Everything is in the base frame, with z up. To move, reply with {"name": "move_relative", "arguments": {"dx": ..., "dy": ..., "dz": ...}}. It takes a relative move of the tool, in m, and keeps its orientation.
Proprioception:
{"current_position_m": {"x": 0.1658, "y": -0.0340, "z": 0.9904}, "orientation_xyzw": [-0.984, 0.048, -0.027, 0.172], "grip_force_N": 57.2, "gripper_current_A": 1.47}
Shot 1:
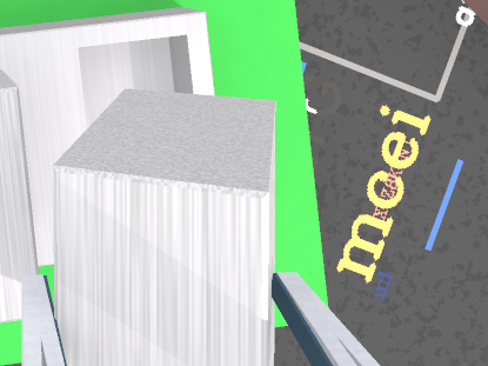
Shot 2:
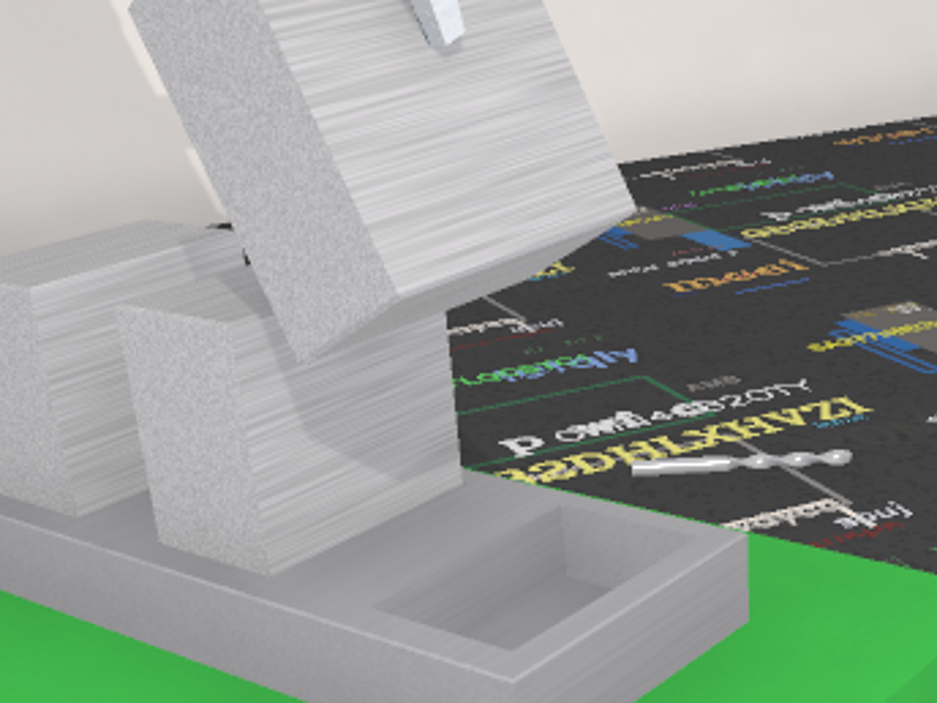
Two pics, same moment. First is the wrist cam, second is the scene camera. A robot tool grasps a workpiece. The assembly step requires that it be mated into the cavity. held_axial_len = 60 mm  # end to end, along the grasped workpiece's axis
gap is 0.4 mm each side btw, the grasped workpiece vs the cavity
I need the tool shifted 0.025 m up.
{"name": "move_relative", "arguments": {"dx": 0.0000, "dy": 0.0000, "dz": 0.0250}}

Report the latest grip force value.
57.2 N
